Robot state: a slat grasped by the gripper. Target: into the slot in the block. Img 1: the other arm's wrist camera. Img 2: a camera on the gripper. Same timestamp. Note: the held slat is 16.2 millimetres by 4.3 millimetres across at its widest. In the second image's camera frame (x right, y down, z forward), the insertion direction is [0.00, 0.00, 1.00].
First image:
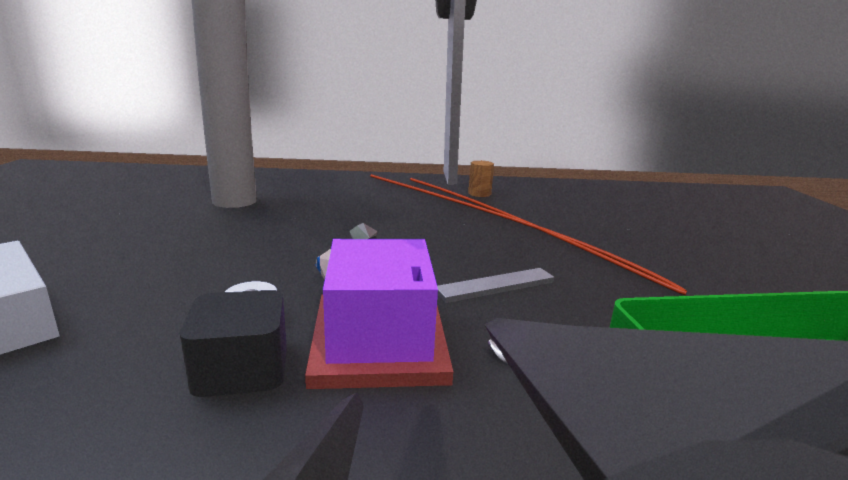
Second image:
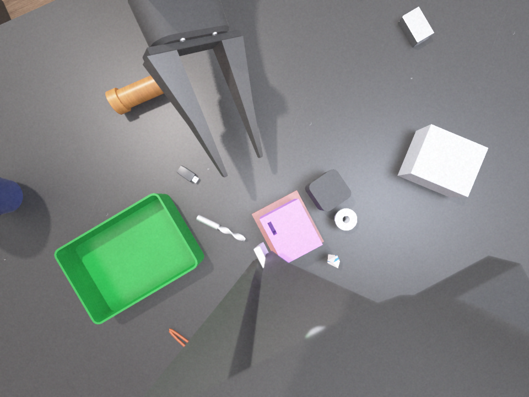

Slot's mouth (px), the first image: (416, 273)
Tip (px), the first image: (450, 178)
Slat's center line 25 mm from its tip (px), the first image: (452, 127)
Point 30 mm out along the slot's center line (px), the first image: (419, 216)
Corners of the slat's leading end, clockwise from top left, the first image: (443, 171), (452, 171), (457, 185), (448, 185)
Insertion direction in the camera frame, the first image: [-0.04, 0.93, 0.37]
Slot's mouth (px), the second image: (272, 228)
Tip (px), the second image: (265, 250)
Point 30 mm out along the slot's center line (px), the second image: (273, 232)
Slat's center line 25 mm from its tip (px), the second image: (264, 252)
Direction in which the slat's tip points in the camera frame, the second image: [0.02, 0.15, 0.99]
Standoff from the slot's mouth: 46.0 mm
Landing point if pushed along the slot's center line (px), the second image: (265, 241)
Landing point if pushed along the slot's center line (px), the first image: (444, 265)
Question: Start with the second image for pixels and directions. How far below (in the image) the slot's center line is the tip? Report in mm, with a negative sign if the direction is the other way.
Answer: 15.8
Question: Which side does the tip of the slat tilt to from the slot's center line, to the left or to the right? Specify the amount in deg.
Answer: 1° right
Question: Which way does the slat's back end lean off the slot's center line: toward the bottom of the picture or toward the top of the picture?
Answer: Up
